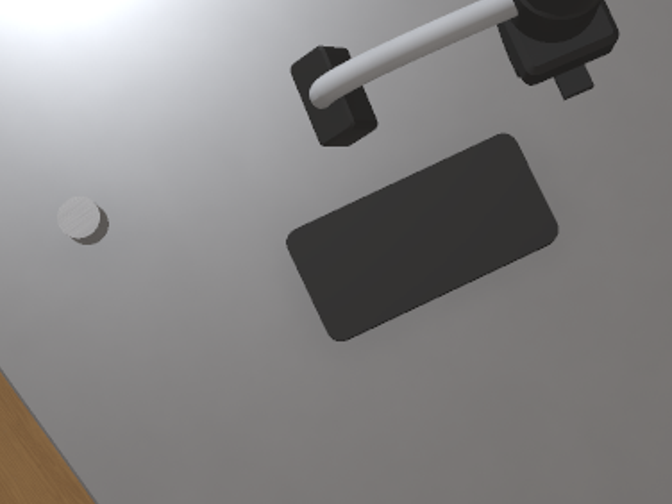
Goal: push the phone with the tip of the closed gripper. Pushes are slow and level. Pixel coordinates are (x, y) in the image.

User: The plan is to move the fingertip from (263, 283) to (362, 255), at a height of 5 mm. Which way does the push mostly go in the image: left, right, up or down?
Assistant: right

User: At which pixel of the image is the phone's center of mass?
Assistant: (422, 237)

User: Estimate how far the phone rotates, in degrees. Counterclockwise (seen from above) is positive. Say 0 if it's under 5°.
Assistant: 0
